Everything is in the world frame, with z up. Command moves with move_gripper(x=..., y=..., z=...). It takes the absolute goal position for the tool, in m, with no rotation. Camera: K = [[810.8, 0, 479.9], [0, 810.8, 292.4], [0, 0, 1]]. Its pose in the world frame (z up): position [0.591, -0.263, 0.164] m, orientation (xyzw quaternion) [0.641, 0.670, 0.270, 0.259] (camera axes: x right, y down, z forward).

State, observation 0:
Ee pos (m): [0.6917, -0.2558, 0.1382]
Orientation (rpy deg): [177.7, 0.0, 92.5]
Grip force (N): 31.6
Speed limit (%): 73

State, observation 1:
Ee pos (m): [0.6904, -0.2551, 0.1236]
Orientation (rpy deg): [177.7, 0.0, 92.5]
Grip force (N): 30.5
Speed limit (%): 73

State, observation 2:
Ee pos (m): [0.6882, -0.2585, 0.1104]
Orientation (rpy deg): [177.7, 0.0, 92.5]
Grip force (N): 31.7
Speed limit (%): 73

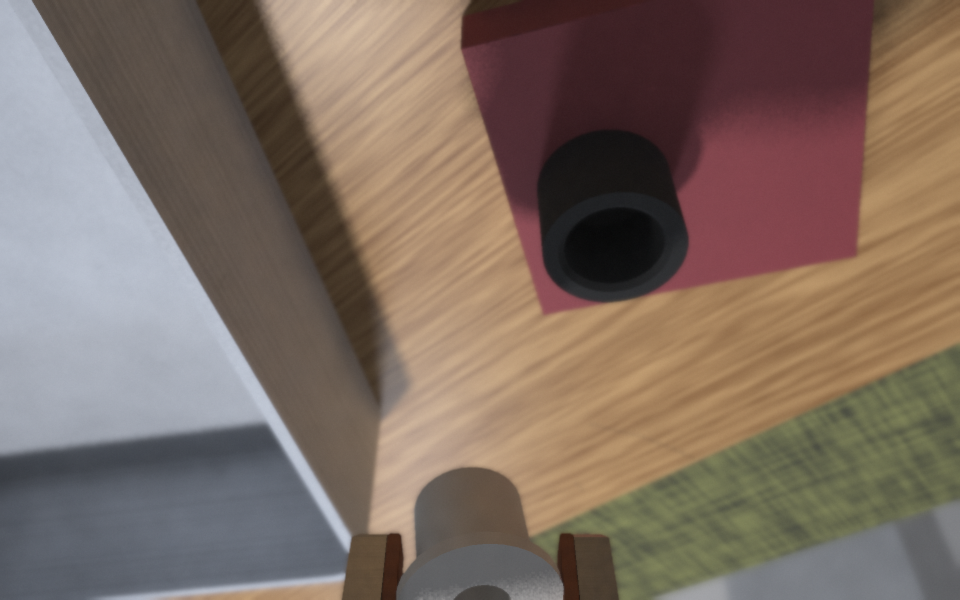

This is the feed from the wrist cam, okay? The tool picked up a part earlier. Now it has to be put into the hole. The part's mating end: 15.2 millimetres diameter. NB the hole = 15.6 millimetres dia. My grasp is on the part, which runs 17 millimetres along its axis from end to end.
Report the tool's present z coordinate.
0.1104 m
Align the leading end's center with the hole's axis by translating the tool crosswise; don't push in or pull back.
move_gripper(x=0.6687, y=-0.2368, z=0.1104)
